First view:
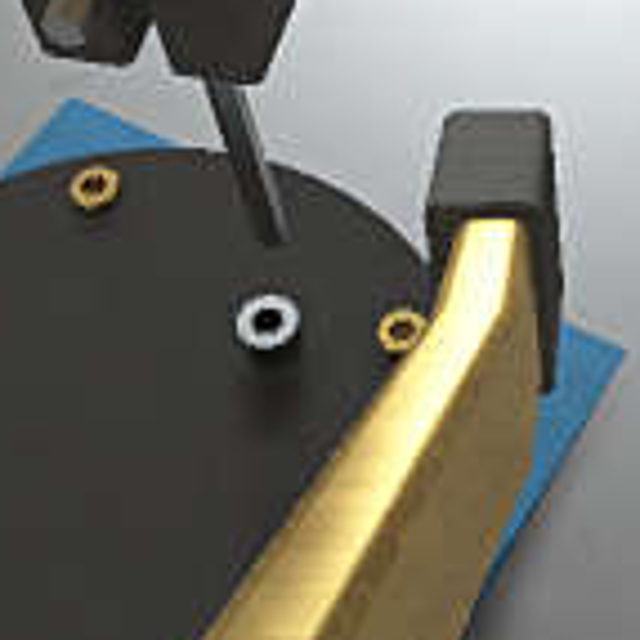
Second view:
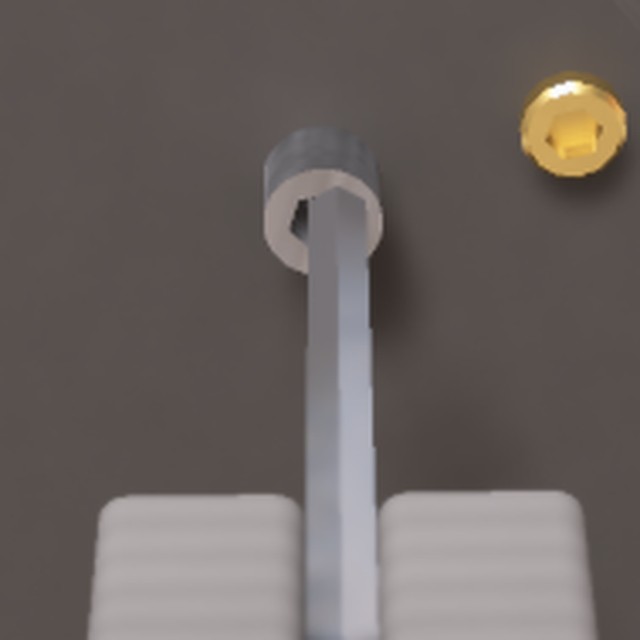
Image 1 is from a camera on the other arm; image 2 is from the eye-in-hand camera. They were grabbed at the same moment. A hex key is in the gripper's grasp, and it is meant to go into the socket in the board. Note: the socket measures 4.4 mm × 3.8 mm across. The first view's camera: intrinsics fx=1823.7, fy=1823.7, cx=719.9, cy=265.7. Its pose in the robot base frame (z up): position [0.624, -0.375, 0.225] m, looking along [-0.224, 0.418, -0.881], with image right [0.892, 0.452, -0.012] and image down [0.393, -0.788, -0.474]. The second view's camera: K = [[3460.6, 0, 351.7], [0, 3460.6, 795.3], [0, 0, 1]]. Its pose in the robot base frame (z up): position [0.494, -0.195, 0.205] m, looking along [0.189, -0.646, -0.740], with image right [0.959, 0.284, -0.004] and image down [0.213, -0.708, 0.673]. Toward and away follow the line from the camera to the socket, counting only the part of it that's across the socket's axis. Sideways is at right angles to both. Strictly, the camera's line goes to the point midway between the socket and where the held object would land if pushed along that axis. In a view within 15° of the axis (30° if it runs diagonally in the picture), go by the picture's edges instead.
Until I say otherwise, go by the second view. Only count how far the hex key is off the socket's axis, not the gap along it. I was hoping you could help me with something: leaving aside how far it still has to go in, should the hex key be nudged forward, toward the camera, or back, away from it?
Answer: back

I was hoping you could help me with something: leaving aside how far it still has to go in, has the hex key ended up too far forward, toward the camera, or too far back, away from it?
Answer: forward

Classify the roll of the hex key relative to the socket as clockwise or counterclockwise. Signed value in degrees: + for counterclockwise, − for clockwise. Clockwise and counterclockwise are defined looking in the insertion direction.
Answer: +17

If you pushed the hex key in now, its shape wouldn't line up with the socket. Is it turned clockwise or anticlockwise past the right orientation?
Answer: It's turned anticlockwise past it.

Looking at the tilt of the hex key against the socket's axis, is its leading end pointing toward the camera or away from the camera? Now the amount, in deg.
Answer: Away, 1°

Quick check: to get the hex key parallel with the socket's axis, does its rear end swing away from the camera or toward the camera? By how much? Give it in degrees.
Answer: Away, 1°

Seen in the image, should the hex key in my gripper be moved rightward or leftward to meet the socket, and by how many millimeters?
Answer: Leftward, 1 mm

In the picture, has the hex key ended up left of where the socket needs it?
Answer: No

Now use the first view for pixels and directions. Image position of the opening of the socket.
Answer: (267, 321)

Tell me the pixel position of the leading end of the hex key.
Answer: (273, 237)

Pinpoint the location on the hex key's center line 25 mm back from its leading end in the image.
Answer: (231, 110)

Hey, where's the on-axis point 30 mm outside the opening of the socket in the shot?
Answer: (217, 184)

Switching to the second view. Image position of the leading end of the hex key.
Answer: (337, 214)

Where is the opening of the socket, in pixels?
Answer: (323, 222)

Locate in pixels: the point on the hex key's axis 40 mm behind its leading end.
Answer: (342, 585)

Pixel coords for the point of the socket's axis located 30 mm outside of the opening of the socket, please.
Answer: (329, 483)

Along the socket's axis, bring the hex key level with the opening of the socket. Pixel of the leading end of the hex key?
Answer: (334, 134)

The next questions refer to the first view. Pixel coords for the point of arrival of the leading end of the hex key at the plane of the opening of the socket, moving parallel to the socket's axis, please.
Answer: (287, 281)
